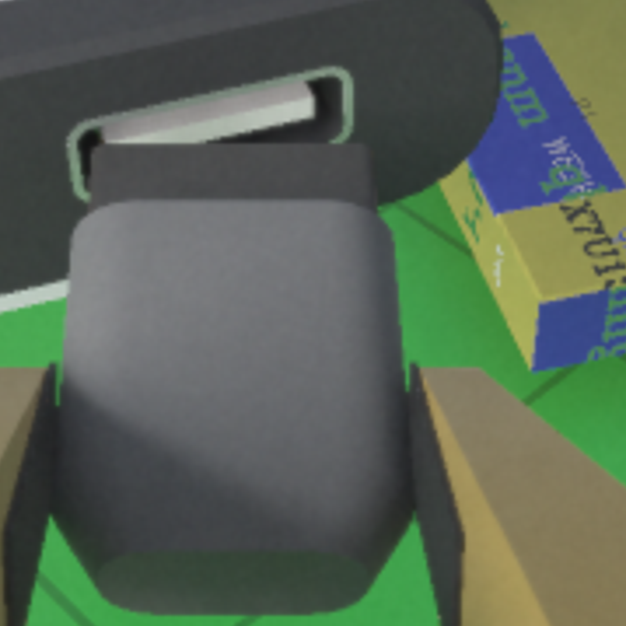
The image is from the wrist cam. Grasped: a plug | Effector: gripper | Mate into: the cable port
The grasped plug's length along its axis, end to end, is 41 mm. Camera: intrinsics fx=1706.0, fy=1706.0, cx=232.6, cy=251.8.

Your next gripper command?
Swing the plug's tail end 18° right, pivoting on its leading end. Move the plug 1.0 mm away from the camera. Then push it straight in.

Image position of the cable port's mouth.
(213,135)

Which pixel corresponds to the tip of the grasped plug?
(233,171)

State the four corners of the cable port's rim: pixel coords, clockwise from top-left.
(74,131), (343,71), (343,139), (84,198)

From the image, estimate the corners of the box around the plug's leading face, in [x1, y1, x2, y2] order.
[90, 141, 375, 200]

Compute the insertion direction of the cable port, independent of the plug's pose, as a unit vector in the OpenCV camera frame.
[-0.28, -0.66, 0.70]

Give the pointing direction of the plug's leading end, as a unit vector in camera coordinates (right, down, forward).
[0.00, -0.77, 0.64]

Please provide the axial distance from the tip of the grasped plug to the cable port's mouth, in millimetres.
6.5 mm

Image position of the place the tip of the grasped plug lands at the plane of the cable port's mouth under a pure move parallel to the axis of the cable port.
(212,126)
